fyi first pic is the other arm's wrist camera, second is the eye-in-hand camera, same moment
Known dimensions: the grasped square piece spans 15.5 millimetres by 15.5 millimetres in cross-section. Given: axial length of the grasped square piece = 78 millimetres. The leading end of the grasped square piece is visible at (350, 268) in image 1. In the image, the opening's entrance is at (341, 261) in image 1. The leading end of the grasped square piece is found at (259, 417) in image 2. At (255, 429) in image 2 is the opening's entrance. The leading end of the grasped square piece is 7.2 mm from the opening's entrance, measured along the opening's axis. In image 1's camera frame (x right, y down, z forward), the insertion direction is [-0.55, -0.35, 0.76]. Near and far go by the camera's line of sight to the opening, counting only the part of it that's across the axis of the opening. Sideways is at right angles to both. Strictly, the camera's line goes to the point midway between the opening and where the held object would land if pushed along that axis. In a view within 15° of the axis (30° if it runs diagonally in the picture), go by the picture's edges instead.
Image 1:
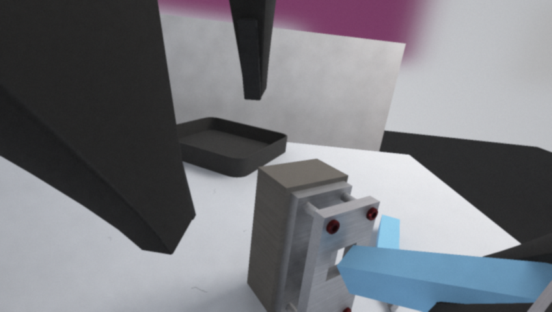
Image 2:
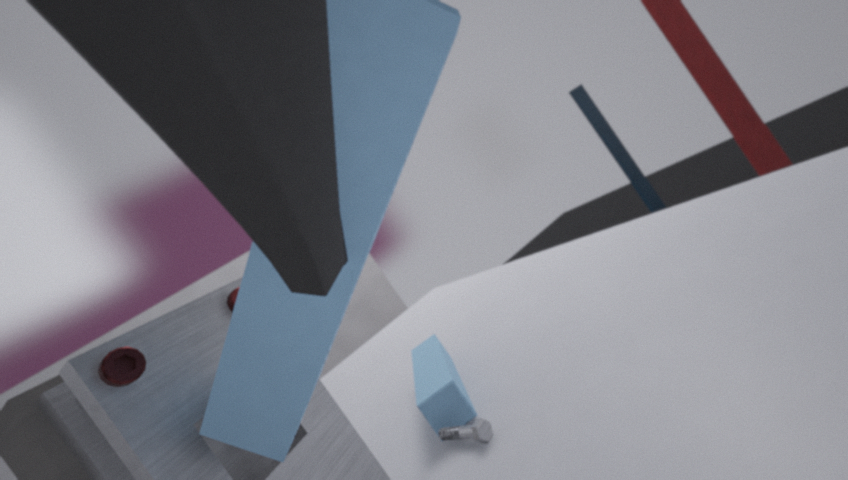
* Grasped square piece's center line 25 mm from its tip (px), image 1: (399, 276)
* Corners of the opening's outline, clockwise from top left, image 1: (331, 252), (356, 242), (350, 270), (325, 281)
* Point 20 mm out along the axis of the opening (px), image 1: (373, 289)
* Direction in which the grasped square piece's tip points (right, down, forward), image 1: [-0.62, 0.16, 0.77]
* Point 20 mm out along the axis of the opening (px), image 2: (309, 402)
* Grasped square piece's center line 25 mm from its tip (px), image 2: (294, 317)
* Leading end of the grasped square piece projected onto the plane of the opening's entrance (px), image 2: (241, 426)
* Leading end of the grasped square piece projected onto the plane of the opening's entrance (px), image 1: (339, 259)
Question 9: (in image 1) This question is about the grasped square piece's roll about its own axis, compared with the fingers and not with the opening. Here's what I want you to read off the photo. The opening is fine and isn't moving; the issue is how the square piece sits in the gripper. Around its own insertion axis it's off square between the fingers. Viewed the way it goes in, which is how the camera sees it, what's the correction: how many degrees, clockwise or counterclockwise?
2 degrees clockwise
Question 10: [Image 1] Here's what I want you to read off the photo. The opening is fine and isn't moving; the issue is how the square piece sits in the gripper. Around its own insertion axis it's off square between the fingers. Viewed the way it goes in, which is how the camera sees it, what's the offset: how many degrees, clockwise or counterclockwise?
2 degrees counterclockwise
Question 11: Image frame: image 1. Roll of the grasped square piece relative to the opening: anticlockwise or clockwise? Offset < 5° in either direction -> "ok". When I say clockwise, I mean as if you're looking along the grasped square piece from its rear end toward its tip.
Anticlockwise
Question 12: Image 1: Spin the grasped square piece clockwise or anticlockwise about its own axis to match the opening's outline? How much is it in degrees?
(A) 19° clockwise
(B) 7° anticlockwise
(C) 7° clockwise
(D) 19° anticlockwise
A
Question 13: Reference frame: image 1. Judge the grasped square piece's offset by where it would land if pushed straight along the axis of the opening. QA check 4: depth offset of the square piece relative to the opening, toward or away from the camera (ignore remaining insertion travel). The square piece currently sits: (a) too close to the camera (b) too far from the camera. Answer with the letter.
a
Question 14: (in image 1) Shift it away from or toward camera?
Away
